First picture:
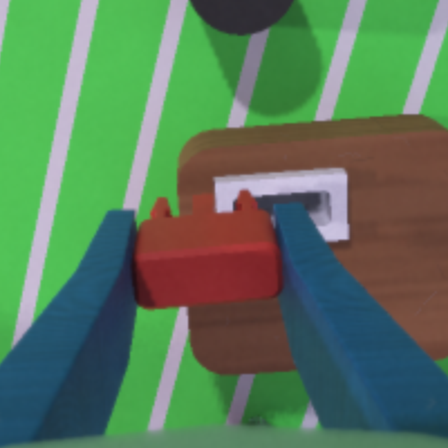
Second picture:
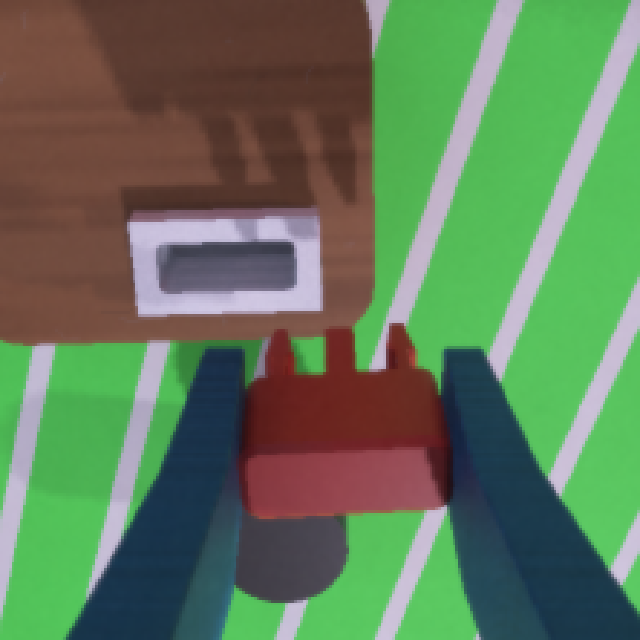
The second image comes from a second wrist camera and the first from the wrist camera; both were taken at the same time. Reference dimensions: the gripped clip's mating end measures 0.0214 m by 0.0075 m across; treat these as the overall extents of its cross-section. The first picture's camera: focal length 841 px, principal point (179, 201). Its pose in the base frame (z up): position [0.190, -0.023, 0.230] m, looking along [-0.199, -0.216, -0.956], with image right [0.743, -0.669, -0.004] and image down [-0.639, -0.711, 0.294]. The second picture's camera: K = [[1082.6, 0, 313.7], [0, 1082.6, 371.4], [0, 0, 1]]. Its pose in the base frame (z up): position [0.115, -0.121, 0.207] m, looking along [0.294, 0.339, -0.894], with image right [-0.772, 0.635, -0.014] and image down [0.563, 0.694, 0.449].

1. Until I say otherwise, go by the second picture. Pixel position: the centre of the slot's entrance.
(226, 267)
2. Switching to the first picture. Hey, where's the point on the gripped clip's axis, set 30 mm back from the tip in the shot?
(206, 263)
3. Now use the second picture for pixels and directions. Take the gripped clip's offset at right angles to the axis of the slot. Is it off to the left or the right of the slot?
right
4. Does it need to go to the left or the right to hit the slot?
left
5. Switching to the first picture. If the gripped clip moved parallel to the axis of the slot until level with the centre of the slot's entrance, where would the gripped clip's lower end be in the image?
(202, 188)
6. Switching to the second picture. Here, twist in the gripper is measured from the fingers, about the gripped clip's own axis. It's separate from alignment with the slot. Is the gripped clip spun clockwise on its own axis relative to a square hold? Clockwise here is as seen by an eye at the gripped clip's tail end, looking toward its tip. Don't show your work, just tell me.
no
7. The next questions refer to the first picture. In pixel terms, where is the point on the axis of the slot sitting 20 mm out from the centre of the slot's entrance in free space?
(293, 241)
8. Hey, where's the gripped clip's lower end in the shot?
(204, 210)
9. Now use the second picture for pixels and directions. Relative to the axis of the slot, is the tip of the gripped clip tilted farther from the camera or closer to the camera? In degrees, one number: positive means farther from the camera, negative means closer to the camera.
0
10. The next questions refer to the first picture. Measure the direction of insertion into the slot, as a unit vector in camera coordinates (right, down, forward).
[0.00, -0.29, 0.96]
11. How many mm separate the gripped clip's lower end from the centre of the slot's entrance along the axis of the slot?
16.7 mm
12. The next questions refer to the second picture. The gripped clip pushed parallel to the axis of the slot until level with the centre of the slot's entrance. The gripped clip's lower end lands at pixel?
(339, 304)
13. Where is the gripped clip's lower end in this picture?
(339, 348)
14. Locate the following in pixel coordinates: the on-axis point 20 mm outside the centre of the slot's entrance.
(214, 317)
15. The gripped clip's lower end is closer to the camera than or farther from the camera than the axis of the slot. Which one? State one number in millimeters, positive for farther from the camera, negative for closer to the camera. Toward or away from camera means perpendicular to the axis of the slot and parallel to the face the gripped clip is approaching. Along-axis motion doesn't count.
4.4
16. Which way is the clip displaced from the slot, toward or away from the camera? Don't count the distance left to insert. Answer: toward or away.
away
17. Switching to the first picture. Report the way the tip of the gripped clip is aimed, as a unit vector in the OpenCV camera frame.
[0.02, -0.30, 0.95]
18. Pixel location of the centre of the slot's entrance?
(282, 211)
